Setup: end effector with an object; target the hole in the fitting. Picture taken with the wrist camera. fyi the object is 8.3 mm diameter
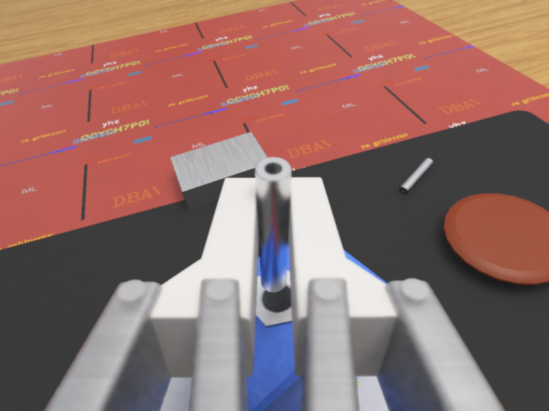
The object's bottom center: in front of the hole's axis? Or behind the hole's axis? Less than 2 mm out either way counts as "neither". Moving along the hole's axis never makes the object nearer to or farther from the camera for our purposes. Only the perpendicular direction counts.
neither
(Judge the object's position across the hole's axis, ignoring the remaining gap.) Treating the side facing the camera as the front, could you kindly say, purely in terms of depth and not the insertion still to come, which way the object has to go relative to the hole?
Toward the front
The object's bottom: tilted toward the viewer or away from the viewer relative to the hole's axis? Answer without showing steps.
Away
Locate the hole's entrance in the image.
[277, 296]
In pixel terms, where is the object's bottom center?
[273, 280]
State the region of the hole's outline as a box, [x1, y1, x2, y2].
[261, 282, 293, 311]
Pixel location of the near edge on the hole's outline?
[280, 310]
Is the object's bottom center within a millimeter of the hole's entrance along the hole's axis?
No
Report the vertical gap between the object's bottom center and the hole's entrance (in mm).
7.3
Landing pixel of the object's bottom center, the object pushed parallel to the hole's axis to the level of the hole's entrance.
[275, 292]
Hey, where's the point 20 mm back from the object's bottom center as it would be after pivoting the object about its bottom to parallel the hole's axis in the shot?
[266, 241]
